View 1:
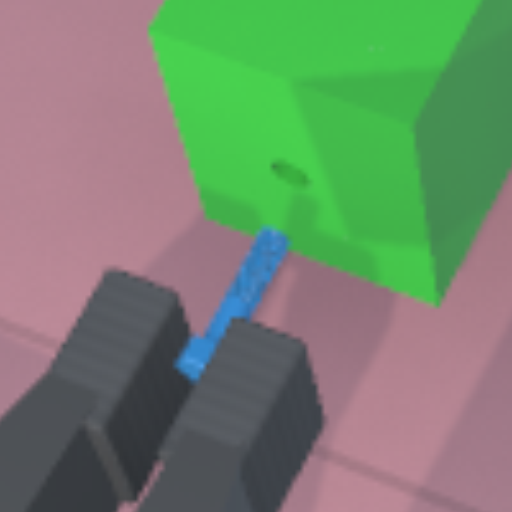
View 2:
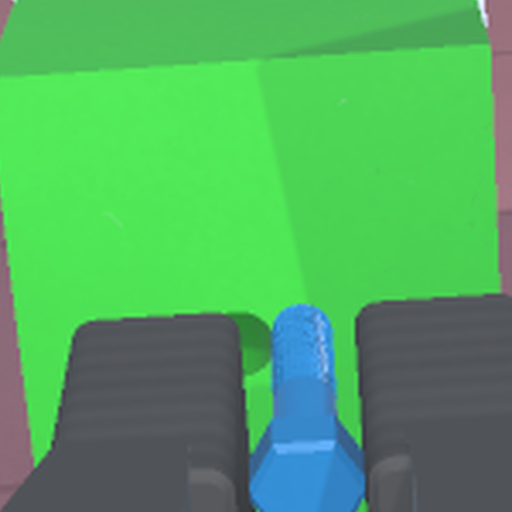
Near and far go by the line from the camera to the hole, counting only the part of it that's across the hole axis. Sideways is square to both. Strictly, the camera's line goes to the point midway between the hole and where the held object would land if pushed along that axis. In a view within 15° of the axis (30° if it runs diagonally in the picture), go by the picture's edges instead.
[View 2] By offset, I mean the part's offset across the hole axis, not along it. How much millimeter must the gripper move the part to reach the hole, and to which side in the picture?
4.3 mm to the left

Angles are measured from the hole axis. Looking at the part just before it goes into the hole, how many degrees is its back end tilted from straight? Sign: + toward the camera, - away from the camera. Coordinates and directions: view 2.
-2°

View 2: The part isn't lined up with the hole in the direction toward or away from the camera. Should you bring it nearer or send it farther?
Farther

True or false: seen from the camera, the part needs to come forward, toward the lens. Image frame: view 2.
False
